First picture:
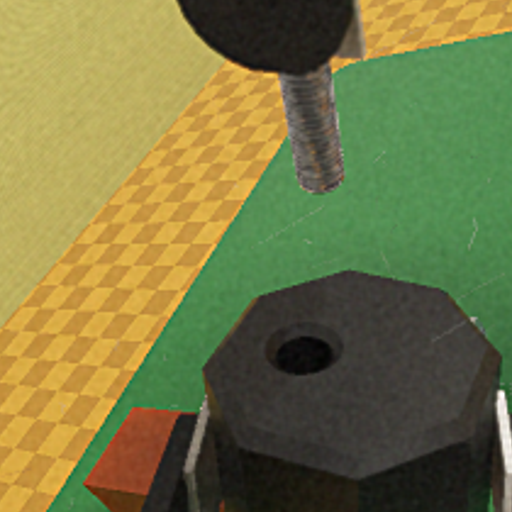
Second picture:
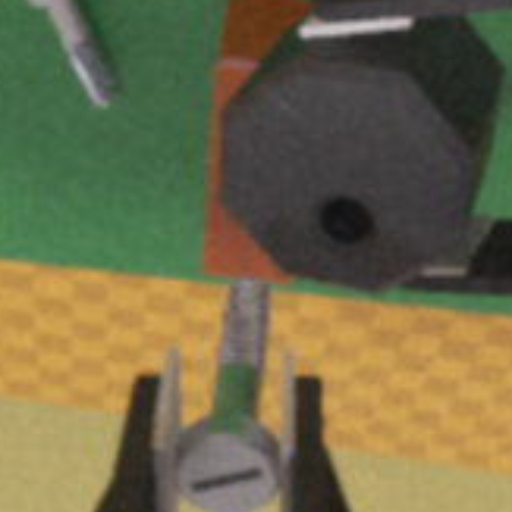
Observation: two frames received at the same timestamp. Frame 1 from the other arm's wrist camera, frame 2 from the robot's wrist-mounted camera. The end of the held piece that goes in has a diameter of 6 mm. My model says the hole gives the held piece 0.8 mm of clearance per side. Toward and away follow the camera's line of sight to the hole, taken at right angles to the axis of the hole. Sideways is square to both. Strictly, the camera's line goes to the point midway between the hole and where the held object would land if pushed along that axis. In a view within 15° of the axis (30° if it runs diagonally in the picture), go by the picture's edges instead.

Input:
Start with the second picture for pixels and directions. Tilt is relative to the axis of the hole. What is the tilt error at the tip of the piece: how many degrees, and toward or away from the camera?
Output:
6° away from the camera
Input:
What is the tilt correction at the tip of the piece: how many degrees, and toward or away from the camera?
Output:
6° toward the camera
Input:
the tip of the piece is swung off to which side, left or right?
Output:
left
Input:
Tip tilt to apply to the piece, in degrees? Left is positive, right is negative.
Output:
-12°
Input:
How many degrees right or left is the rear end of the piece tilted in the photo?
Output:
12° right.
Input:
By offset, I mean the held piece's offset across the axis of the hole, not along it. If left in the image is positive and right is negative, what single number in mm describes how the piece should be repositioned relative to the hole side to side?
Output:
-6.8 mm
